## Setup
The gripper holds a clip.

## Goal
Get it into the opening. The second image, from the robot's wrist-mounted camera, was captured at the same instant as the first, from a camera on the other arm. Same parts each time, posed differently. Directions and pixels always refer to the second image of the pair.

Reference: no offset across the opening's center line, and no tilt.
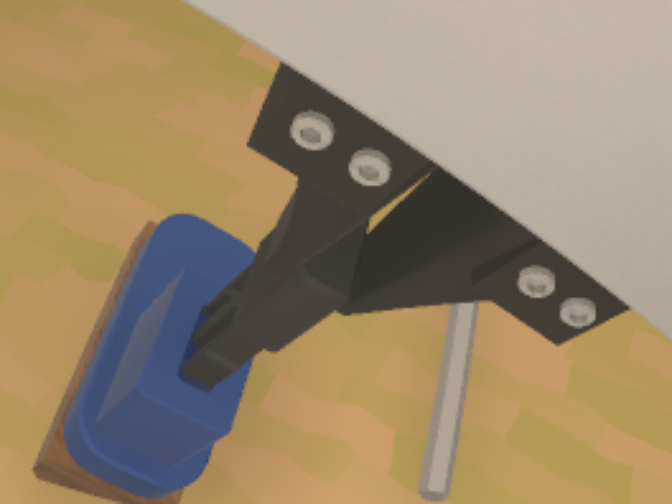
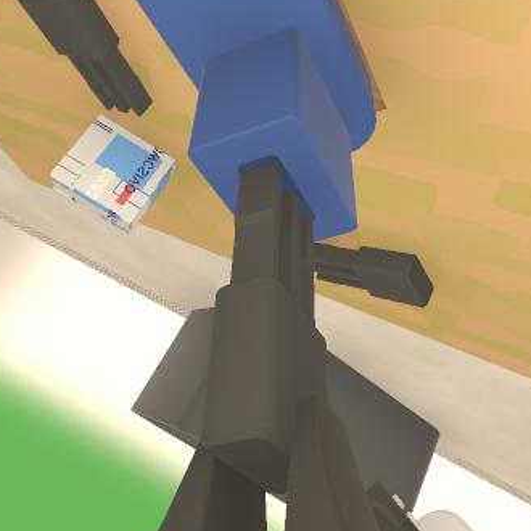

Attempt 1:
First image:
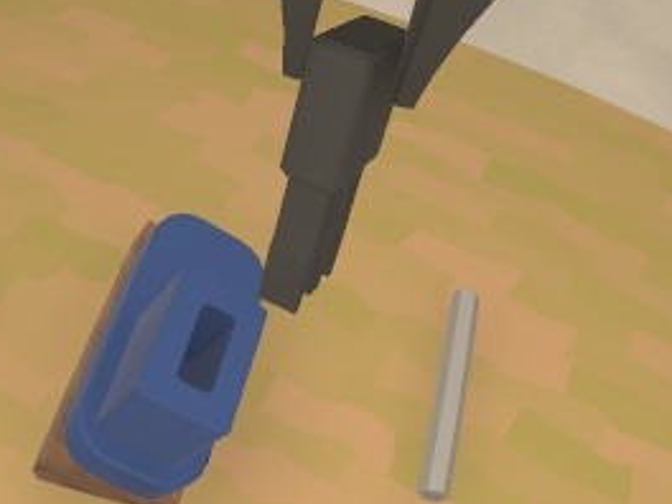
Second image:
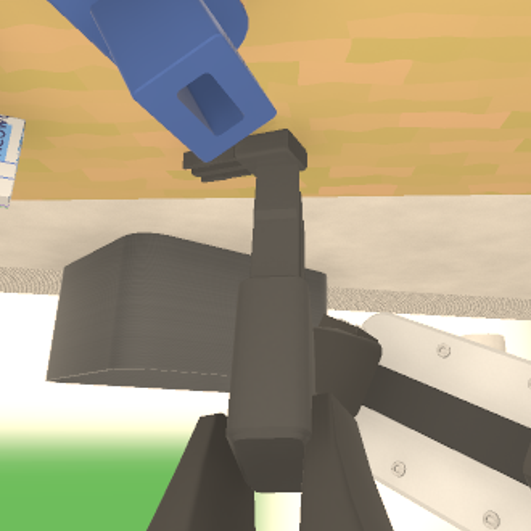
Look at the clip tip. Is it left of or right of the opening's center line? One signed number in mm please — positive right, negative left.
2.8
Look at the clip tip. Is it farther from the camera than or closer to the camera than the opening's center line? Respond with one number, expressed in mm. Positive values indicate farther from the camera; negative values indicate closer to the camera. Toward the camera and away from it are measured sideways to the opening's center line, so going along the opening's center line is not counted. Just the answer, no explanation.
-3.0
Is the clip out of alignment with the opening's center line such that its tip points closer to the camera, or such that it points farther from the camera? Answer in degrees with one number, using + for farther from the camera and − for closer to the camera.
18
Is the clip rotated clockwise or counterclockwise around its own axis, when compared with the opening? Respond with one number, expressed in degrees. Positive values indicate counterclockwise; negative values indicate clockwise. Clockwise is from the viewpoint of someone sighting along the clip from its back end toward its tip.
-19
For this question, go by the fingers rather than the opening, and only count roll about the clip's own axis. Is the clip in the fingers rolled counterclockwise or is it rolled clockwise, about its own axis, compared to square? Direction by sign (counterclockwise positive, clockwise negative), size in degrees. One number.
-19
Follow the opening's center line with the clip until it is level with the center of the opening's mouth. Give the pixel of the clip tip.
(218, 92)
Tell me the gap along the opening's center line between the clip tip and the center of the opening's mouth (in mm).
30.1

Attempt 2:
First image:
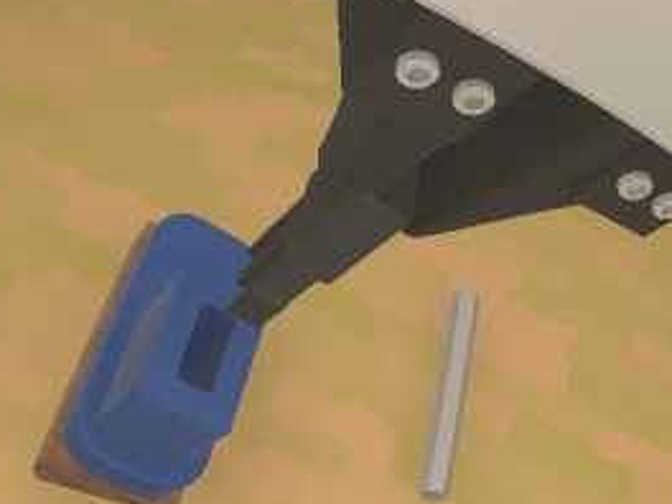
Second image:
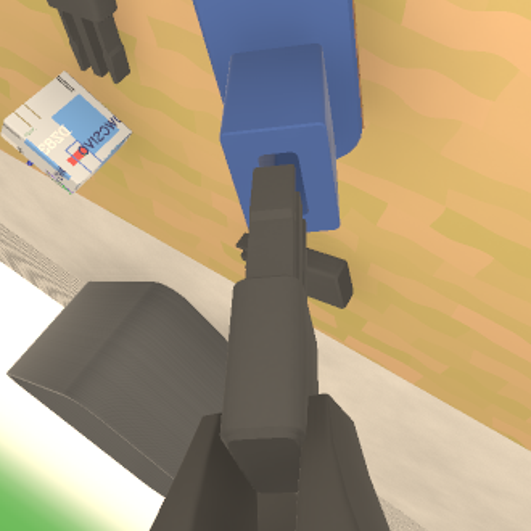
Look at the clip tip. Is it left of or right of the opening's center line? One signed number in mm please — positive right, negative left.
-0.6
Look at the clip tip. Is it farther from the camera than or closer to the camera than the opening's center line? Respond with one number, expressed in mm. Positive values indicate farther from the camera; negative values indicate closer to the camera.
-10.2
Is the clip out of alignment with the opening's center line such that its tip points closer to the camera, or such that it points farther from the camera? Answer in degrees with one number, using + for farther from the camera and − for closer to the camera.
0
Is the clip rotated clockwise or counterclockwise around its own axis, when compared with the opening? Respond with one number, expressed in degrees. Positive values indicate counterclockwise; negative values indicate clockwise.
0
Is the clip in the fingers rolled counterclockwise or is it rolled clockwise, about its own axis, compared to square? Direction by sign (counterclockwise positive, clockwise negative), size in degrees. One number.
-15
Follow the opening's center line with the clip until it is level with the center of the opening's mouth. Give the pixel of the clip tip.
(282, 152)
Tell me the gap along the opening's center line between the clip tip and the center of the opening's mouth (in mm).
12.8

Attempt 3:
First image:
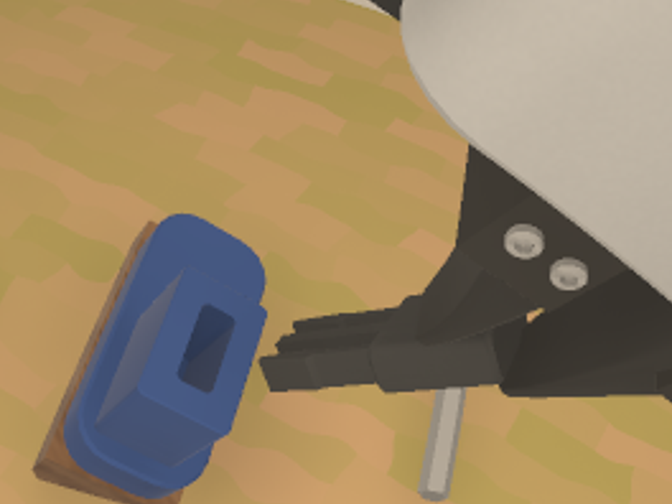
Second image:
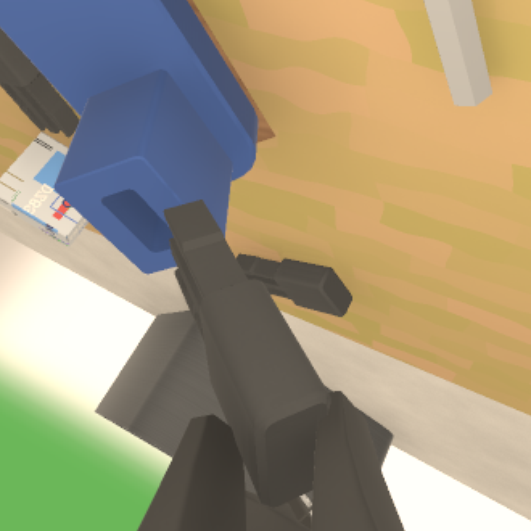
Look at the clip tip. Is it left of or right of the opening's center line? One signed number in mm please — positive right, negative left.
9.4
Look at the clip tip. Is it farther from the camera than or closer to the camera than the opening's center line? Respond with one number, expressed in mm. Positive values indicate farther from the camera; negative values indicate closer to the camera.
-9.4
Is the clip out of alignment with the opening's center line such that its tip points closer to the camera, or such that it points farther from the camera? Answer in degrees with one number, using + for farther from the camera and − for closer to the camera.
17
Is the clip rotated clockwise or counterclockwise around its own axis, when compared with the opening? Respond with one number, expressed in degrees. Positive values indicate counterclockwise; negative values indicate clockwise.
-26
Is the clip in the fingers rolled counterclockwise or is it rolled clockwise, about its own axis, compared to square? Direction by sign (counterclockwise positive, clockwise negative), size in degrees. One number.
-26
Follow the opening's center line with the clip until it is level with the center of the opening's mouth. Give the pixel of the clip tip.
(194, 202)
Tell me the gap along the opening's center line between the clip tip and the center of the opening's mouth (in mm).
9.6

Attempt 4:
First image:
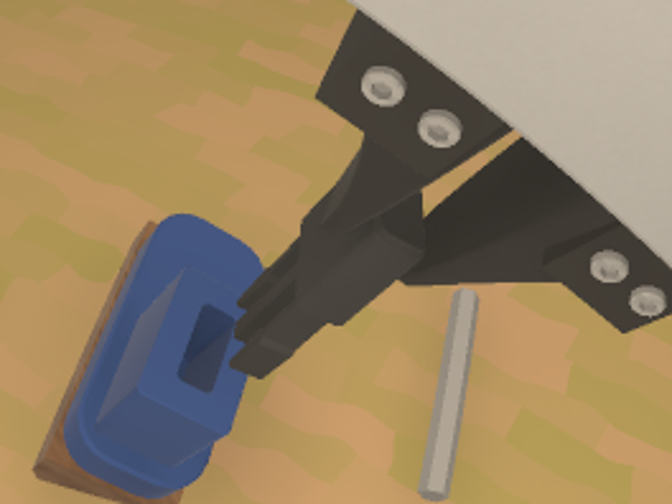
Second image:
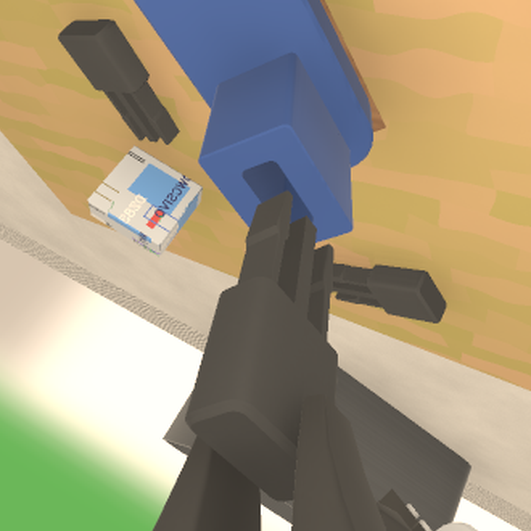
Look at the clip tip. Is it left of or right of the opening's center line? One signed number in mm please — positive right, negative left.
4.0
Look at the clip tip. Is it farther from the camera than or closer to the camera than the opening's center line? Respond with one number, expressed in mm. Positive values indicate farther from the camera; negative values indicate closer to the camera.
-2.2
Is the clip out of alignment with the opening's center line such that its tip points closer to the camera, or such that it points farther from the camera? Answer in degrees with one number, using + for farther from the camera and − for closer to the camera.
7
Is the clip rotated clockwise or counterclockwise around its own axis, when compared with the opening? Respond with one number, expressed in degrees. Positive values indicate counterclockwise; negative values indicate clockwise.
7
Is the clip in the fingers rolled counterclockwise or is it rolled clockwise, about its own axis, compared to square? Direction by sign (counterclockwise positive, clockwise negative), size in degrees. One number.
10
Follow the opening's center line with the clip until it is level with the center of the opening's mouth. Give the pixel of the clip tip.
(298, 191)
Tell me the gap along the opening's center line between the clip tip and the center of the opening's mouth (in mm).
10.8

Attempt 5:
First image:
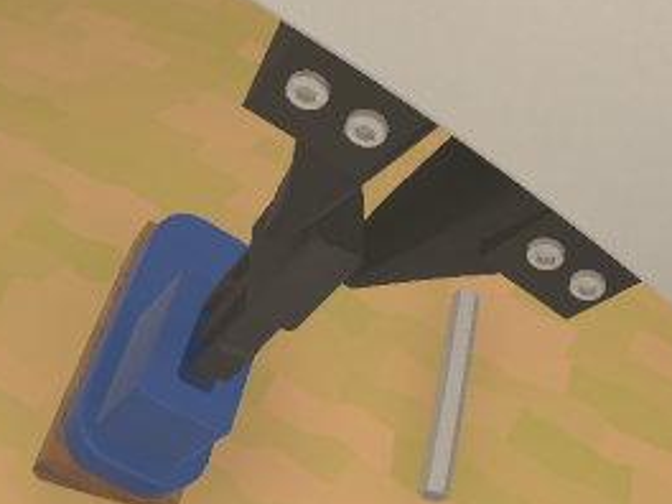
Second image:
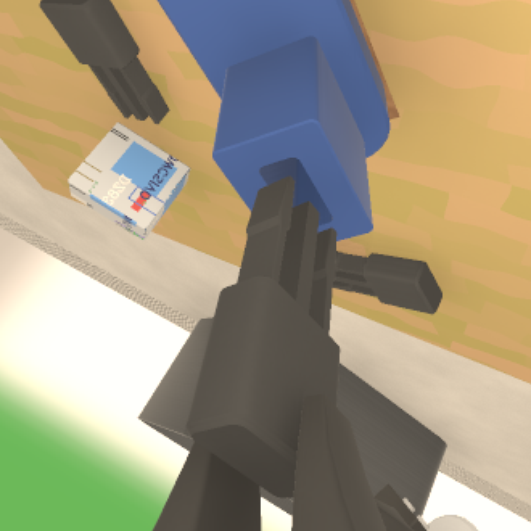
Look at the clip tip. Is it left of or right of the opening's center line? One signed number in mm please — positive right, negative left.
0.2
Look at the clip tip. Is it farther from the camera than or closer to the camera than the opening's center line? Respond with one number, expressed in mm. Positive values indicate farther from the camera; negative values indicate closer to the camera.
0.3
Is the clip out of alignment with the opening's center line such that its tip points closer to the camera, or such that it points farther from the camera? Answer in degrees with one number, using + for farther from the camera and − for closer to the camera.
4
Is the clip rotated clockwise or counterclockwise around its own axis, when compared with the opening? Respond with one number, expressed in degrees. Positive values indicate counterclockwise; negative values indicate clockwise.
10
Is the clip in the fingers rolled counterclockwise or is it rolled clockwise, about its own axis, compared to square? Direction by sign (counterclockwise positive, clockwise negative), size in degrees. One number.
10
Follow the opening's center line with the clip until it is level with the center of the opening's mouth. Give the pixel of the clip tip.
(298, 196)
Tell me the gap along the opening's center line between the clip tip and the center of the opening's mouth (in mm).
4.1
